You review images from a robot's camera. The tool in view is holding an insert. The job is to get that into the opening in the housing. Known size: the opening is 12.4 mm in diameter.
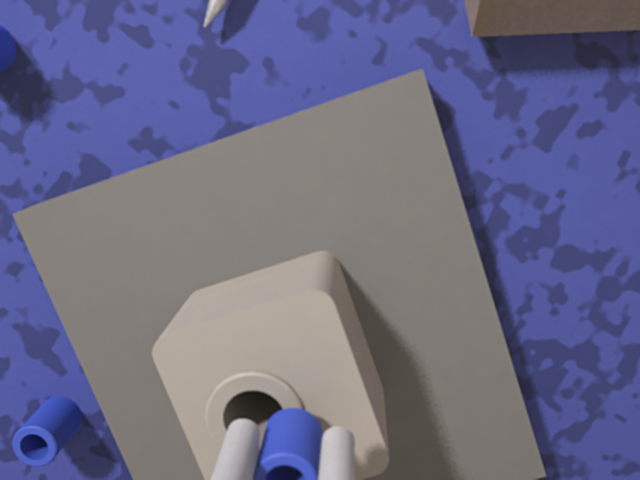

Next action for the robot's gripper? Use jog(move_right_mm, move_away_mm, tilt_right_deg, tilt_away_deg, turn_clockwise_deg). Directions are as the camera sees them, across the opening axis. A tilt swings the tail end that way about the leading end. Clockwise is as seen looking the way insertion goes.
jog(-8.2, 0.0, 0, 0, 0)
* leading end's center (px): [294, 434]
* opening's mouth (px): [254, 419]
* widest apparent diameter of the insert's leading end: 58 px
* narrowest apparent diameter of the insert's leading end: 52 px
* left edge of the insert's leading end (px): [265, 427]
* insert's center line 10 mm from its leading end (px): [288, 463]
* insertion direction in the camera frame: [0.05, -0.24, 0.97]
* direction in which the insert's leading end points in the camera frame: [0.06, -0.24, 0.97]
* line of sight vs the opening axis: 30°
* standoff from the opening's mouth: 2 mm
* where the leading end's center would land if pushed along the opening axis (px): [295, 428]
